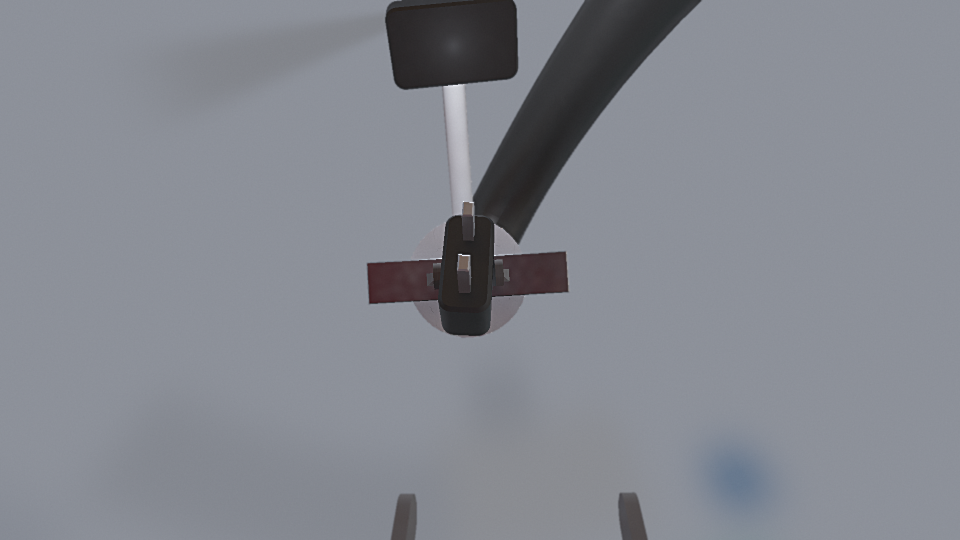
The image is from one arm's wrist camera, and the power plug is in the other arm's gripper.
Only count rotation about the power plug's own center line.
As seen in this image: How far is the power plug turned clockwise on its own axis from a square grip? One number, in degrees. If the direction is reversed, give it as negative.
7

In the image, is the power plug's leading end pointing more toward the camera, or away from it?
toward
